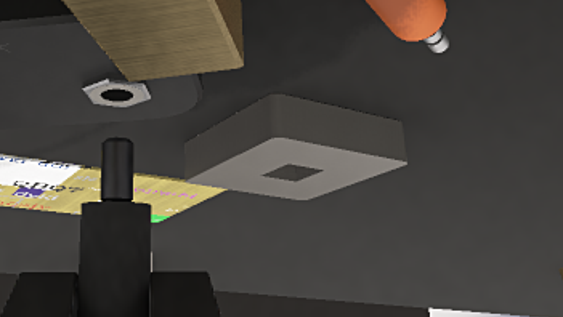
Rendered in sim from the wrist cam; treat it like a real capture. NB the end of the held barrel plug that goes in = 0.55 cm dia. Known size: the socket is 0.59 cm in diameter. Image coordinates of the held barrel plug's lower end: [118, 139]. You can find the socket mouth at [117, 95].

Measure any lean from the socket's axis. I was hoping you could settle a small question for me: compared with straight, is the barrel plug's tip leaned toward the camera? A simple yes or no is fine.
Yes

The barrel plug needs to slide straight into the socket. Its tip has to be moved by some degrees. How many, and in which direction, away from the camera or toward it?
10 degrees, away from the camera.

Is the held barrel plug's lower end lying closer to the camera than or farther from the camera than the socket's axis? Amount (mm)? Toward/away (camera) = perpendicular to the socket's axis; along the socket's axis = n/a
closer, 4.4 mm

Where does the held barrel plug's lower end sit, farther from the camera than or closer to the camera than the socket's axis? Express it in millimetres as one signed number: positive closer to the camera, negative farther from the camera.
4.4
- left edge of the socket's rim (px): [100, 94]
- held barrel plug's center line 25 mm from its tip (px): [114, 291]
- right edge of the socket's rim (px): [133, 95]
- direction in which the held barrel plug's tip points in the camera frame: [0.01, -0.98, 0.21]
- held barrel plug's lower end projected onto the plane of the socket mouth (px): [119, 85]
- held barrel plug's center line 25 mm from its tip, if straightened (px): [115, 289]
